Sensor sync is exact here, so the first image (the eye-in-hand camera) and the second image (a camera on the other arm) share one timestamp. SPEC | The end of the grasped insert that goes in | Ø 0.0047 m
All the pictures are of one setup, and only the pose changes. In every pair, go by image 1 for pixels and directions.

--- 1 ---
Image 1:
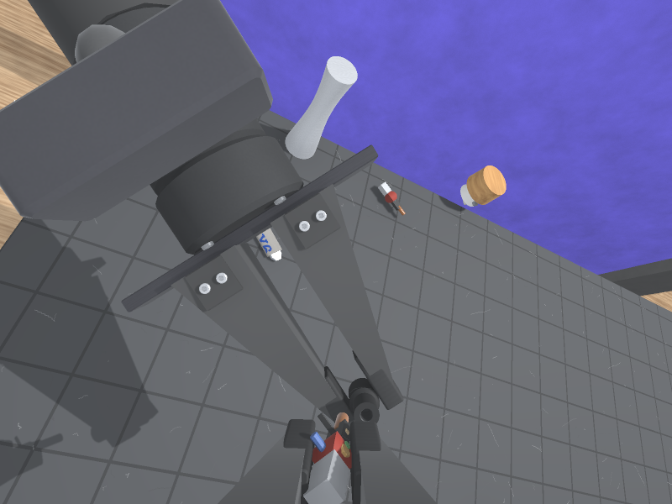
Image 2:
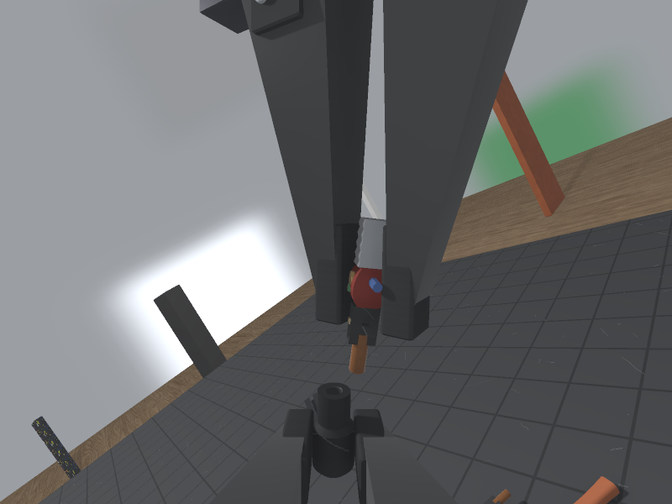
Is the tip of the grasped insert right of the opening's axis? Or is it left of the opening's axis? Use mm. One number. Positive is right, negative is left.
-9.6
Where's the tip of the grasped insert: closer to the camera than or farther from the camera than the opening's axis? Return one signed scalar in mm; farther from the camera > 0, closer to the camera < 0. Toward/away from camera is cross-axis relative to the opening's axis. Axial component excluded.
-4.9
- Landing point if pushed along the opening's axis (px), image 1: (342, 405)
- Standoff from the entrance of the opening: 10.8 mm

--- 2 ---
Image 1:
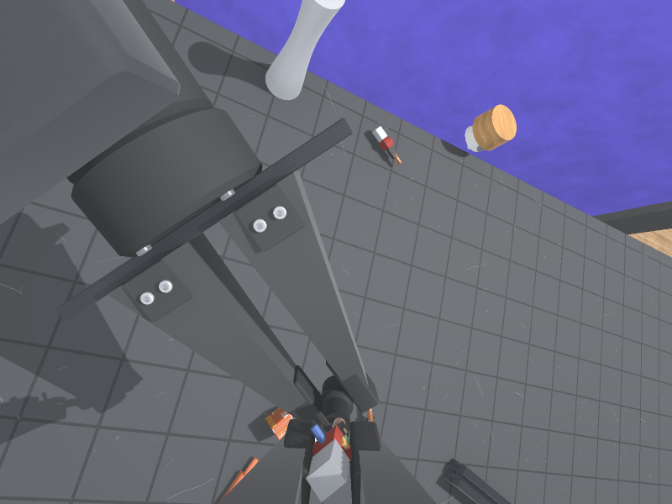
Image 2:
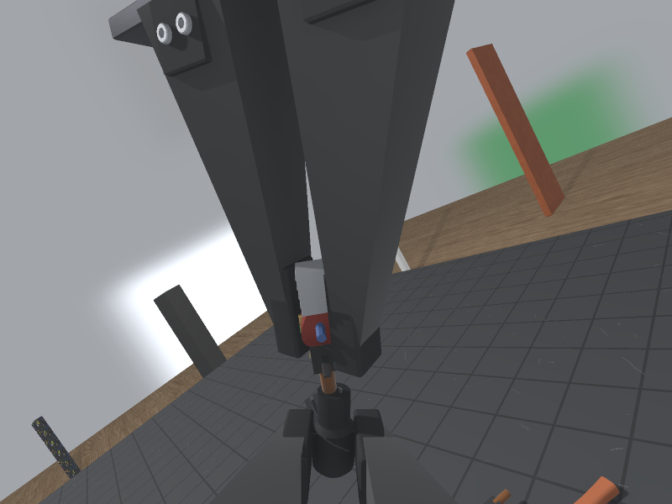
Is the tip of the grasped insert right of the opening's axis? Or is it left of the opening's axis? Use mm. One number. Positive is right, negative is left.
1.0
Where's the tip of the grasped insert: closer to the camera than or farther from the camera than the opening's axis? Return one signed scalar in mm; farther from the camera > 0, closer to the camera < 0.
-1.2
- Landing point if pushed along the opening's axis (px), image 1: (339, 422)
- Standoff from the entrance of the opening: 0.9 mm

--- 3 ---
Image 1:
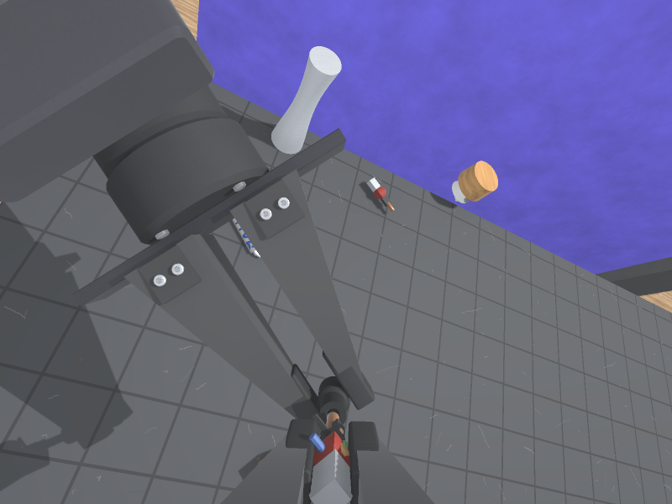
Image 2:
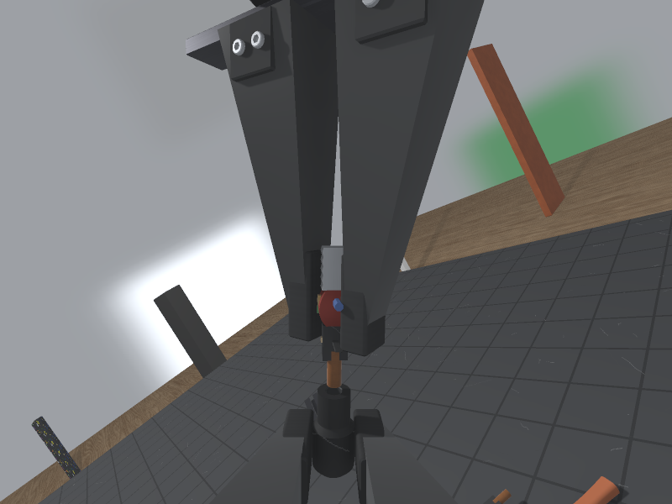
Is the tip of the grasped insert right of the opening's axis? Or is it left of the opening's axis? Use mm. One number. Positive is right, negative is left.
0.0
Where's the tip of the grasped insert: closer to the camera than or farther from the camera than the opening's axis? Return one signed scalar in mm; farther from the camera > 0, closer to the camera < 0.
0.0
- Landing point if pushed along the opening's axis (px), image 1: (333, 415)
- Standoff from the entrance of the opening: 1.9 mm
